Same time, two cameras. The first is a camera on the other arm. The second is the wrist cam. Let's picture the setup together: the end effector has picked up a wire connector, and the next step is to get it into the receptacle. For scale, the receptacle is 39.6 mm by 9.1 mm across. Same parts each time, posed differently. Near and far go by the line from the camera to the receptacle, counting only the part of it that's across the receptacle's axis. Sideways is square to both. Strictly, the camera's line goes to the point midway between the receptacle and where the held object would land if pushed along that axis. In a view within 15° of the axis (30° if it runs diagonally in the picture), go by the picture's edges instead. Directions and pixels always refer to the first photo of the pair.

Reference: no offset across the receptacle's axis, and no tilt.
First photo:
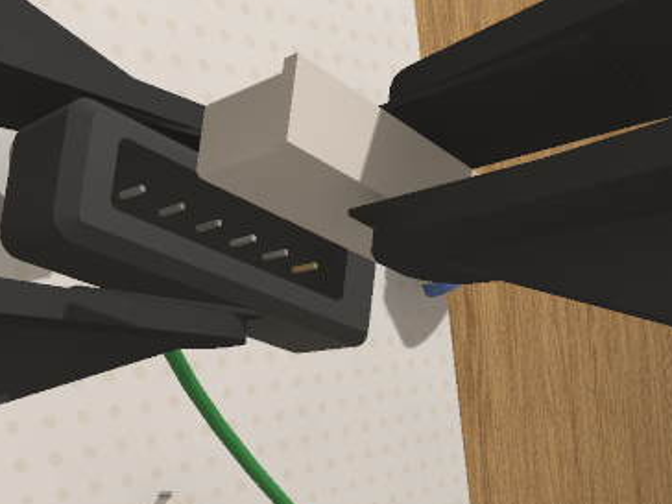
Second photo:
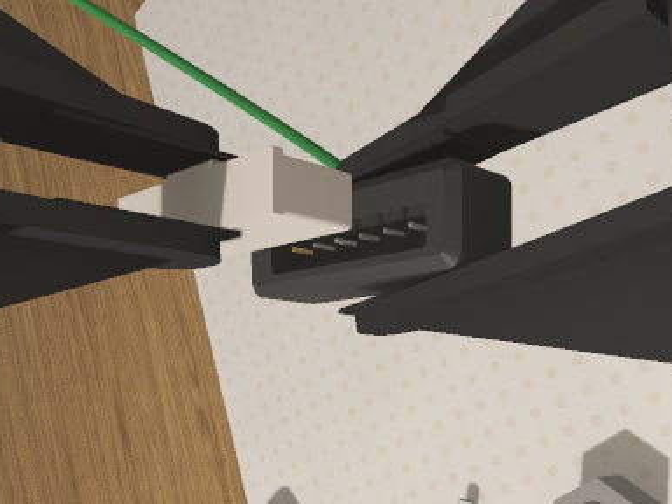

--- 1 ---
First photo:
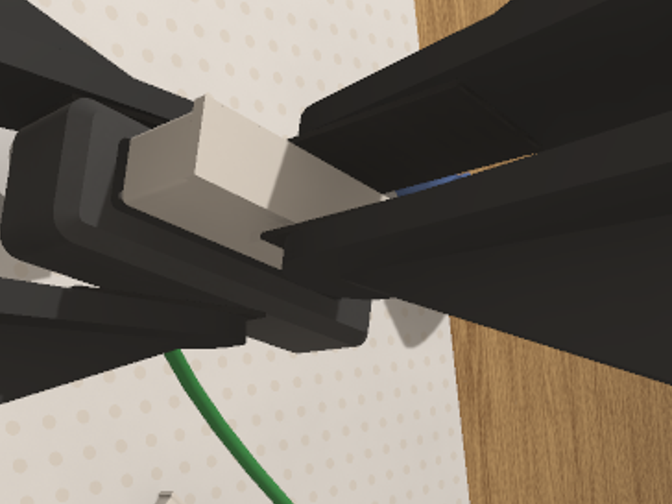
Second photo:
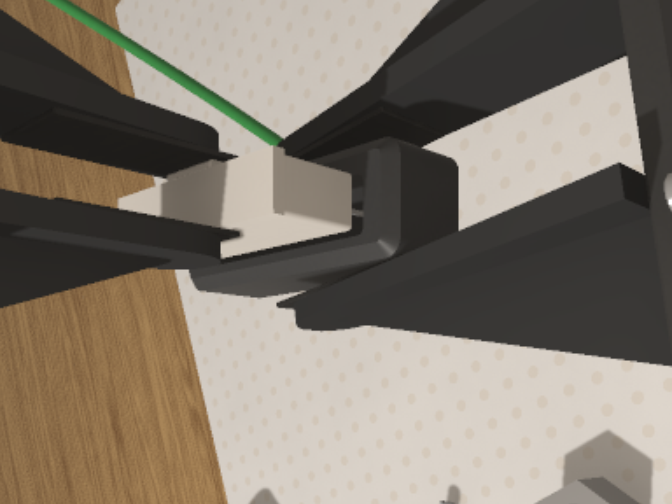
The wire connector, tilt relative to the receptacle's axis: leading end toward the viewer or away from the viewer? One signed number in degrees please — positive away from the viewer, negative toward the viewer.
0
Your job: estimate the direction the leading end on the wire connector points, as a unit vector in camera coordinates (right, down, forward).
[-0.75, -0.02, 0.66]

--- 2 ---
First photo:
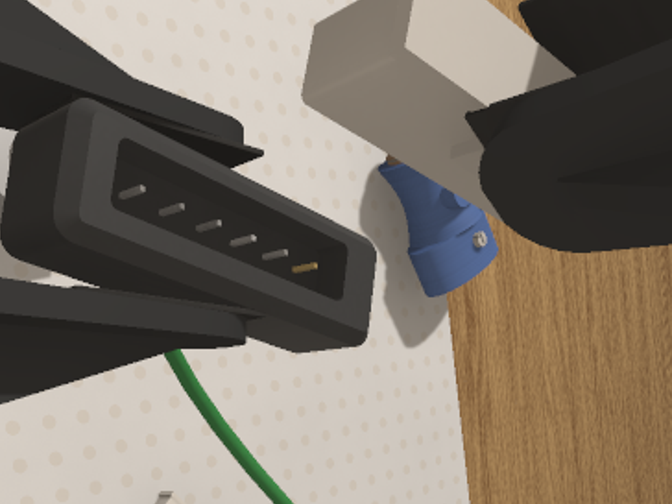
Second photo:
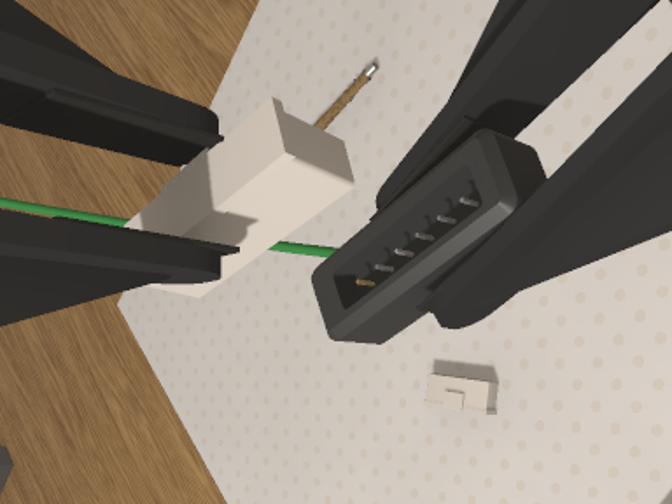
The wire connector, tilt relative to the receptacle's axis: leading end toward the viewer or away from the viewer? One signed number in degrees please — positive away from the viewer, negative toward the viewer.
6
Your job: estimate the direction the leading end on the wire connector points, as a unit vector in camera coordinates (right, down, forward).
[-0.67, -0.04, 0.74]
